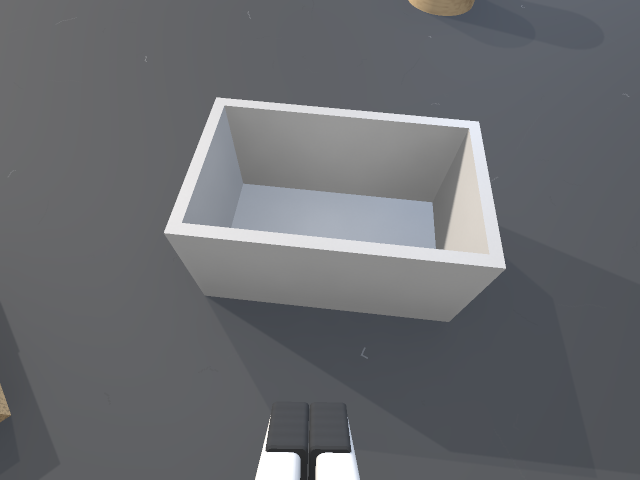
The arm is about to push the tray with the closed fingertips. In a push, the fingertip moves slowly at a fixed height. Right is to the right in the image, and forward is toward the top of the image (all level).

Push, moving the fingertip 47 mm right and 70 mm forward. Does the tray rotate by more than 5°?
Yes.

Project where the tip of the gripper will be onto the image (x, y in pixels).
[435, 215]

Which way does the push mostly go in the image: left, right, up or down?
up

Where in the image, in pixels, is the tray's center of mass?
[334, 219]
